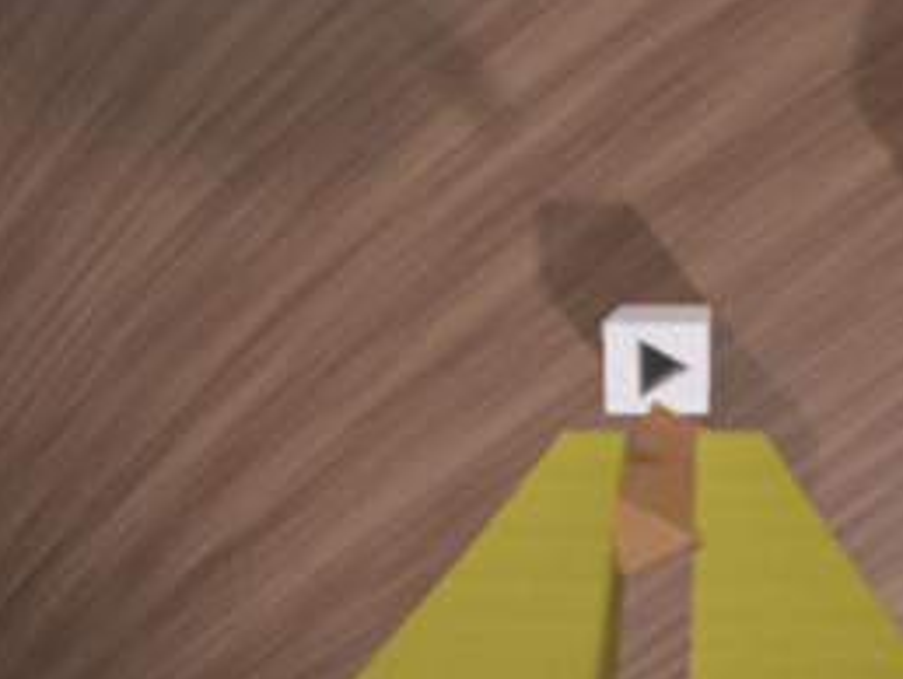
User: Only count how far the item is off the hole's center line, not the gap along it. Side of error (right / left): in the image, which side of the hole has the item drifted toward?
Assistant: Right

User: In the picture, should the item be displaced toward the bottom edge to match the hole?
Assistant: No

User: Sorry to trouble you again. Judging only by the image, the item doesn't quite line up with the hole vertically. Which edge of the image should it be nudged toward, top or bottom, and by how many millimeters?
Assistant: Top, 2 mm

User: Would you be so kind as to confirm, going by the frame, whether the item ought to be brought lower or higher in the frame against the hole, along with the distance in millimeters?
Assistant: Higher, 2 mm
